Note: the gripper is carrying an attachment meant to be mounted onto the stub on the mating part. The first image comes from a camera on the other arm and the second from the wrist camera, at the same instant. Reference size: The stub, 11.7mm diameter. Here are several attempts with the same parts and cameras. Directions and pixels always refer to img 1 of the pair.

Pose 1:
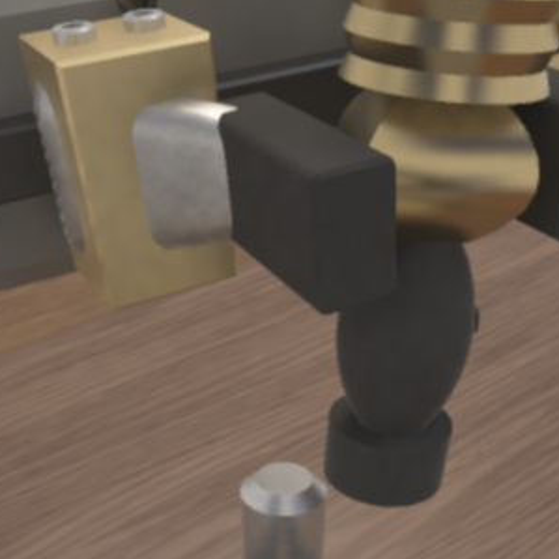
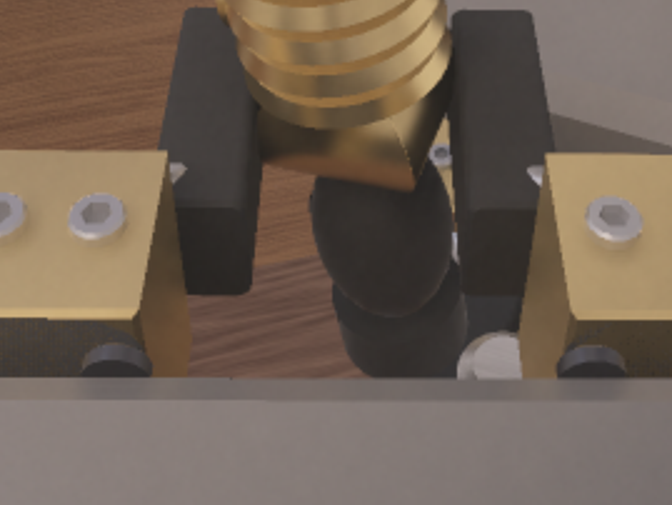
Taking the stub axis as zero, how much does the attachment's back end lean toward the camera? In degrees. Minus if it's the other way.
-1
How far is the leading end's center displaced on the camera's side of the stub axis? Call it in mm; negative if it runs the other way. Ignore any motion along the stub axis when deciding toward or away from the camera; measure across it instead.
-1.3
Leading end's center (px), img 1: x=382, y=474
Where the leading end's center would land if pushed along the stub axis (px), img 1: x=381, y=477

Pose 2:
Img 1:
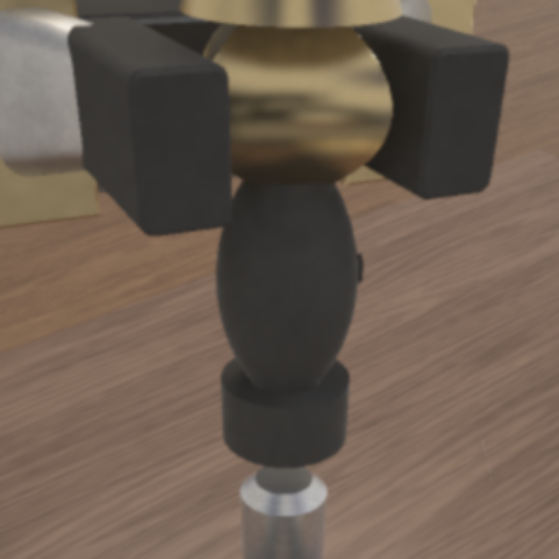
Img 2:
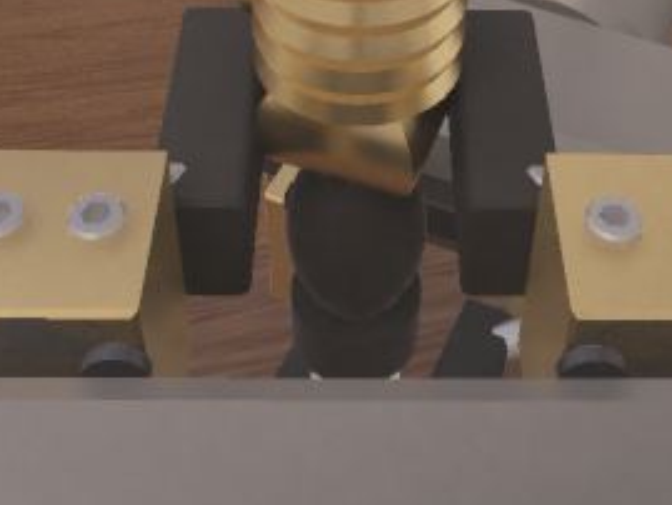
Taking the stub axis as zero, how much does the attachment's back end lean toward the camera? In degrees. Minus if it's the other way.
0
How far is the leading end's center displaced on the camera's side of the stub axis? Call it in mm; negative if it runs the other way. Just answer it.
0.0
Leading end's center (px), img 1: x=284, y=435
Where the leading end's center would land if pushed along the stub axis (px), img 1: x=283, y=478

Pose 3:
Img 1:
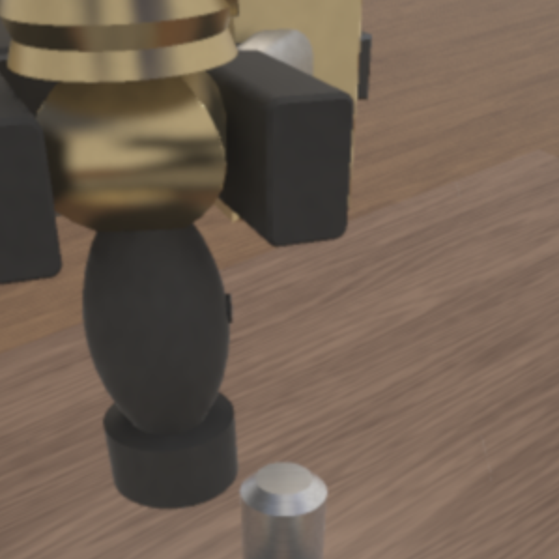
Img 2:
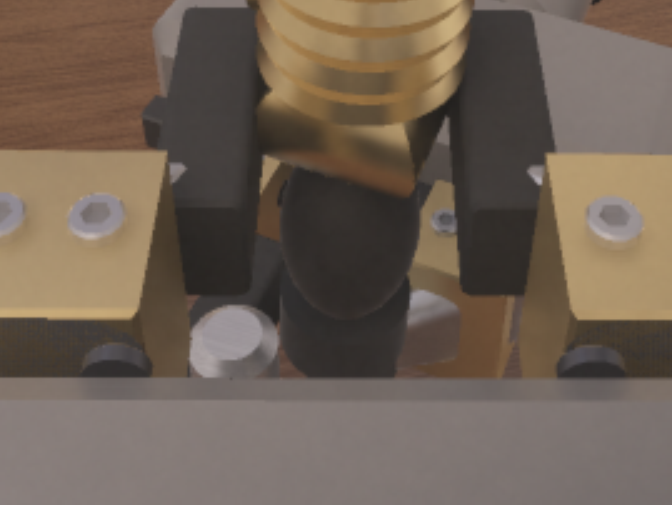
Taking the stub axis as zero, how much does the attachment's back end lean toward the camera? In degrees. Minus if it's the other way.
1
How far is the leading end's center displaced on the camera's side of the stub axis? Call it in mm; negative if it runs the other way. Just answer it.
3.0
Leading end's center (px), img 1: x=176, y=473
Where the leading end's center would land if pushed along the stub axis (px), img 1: x=177, y=494

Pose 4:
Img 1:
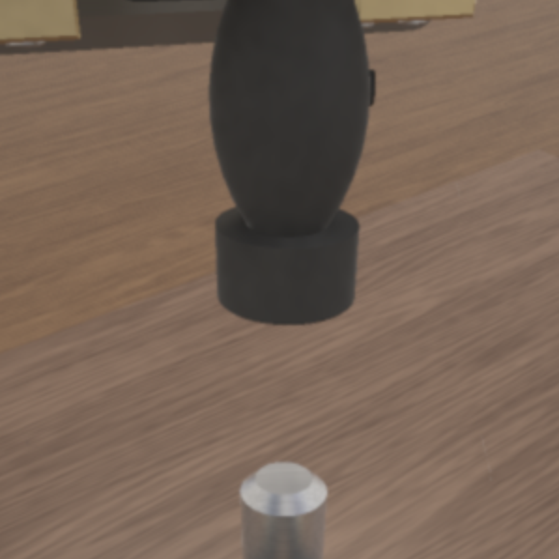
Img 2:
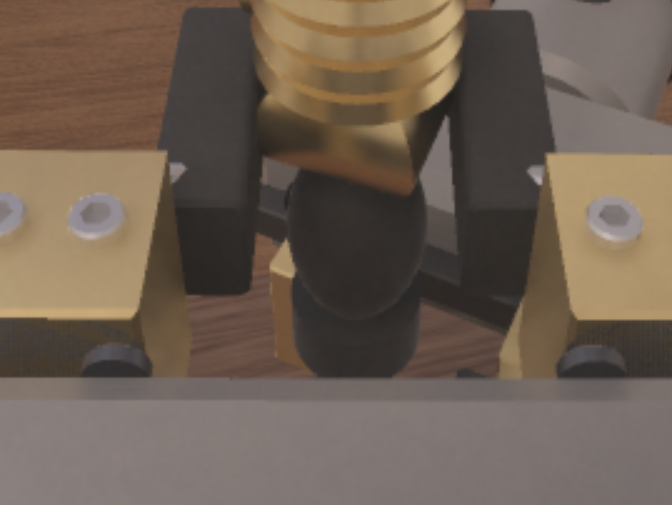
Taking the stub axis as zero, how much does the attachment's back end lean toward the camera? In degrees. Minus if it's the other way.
0
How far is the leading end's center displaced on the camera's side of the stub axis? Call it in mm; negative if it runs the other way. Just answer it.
-0.1
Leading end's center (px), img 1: x=286, y=297
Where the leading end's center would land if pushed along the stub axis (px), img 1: x=283, y=477

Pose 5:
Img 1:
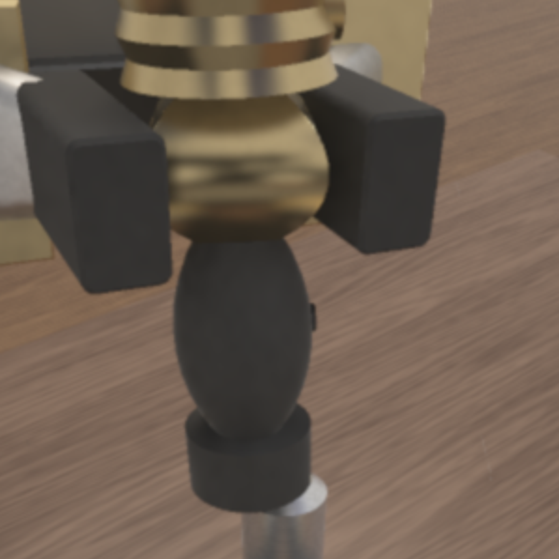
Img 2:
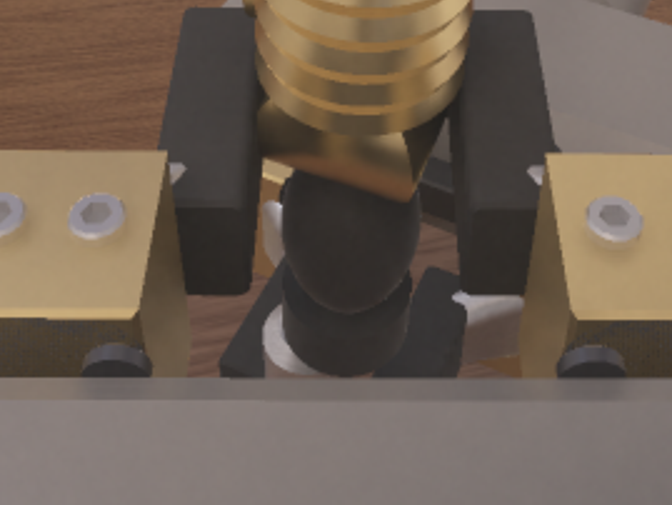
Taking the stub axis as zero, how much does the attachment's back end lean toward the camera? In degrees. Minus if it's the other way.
-1
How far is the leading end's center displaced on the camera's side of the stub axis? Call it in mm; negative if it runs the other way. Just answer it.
1.8
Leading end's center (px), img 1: x=251, y=479
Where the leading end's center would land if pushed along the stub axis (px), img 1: x=251, y=485
